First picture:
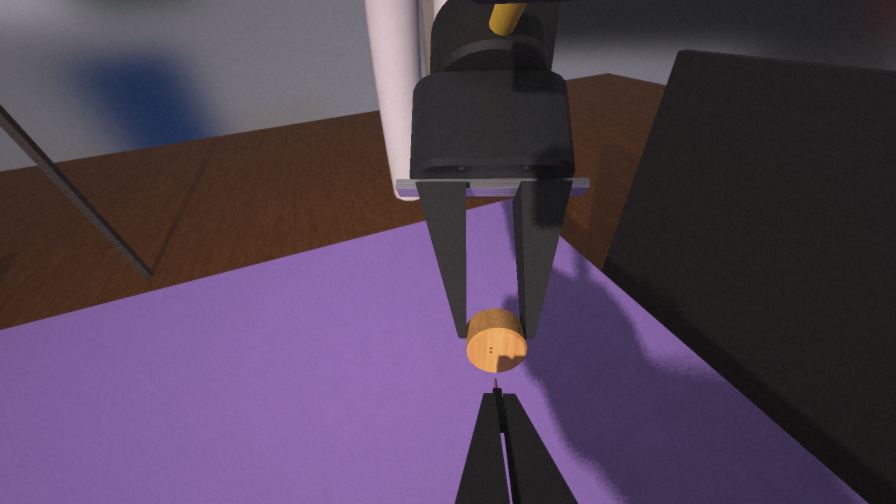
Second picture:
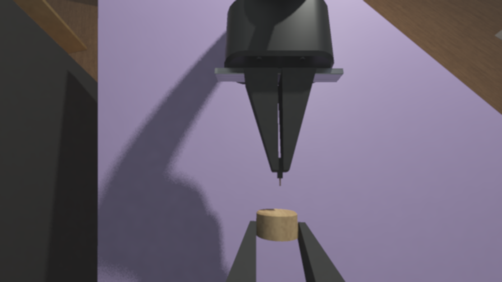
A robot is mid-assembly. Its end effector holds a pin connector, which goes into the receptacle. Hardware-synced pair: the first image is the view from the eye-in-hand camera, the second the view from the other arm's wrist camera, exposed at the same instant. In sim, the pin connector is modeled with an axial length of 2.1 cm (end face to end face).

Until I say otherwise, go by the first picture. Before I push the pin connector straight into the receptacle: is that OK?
Yes. It's lined up and straight, so push it straight in.

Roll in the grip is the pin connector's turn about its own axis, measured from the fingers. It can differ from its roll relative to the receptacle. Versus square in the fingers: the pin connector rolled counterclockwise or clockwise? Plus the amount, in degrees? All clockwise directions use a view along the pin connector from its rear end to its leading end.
Unclear from this view: probably between 33° clockwise and 11° counterclockwise. A closer look or another angle would help.
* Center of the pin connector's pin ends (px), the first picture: (495, 380)
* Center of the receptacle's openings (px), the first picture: (491, 350)
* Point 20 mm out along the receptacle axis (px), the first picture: (495, 384)
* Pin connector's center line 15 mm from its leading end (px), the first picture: (499, 412)
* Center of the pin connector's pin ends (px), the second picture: (280, 186)
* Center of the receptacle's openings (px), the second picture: (280, 211)
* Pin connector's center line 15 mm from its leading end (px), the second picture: (279, 166)
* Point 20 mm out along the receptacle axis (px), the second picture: (280, 183)
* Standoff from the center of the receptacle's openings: 18 mm
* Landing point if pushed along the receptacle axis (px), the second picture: (280, 211)
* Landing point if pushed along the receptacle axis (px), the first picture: (491, 350)
